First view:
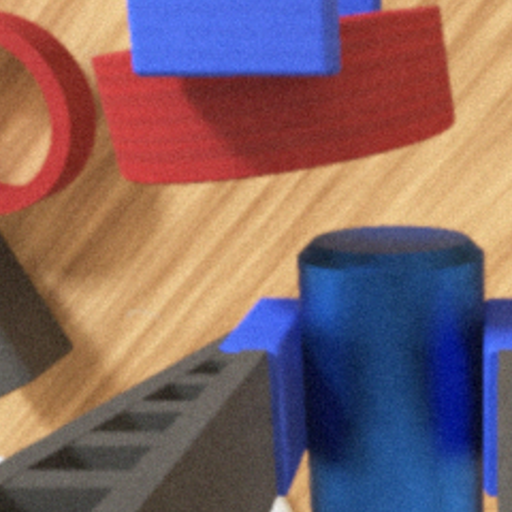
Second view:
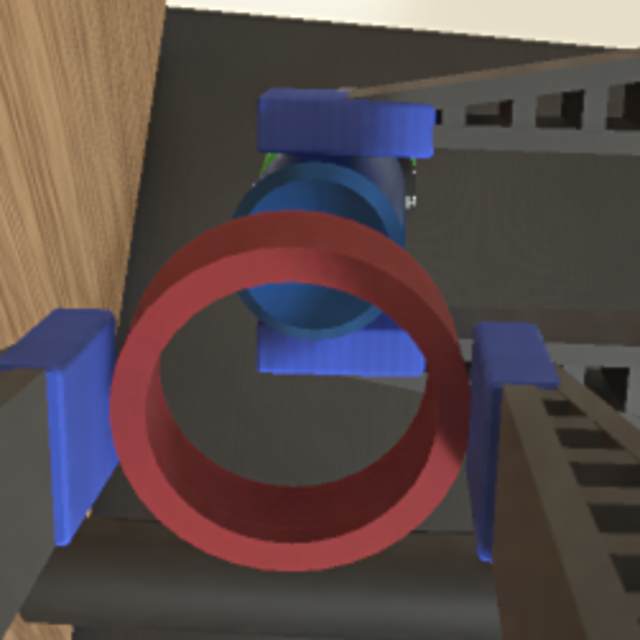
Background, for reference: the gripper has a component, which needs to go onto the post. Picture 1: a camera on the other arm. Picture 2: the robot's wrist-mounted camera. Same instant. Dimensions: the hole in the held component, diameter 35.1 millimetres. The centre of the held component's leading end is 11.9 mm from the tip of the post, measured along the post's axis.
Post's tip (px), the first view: (391,238)
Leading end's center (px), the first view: (291,145)
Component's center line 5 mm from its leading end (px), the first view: (284,107)
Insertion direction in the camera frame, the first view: [0.00, 0.96, 0.30]
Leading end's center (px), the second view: (293,369)
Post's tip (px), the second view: (314,255)
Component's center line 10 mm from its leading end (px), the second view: (292,403)
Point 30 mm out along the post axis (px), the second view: (296,307)
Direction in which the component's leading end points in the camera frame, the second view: [-0.04, -0.42, 0.90]
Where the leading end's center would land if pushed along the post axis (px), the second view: (300,345)
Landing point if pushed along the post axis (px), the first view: (296,235)
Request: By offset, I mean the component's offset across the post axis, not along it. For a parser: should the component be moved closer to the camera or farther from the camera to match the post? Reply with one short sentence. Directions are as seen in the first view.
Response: It should be moved closer to the camera.
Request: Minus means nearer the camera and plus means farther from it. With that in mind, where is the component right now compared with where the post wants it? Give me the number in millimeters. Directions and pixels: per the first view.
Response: +3.4 mm
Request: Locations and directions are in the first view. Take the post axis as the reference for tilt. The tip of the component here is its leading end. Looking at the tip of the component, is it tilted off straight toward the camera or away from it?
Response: Away
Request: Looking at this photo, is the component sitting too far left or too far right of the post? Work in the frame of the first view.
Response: It's sitting too far left.
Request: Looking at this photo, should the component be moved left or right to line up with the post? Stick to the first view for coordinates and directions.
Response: It should be moved right.
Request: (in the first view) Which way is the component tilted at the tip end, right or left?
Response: Right
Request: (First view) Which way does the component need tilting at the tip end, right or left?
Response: Left
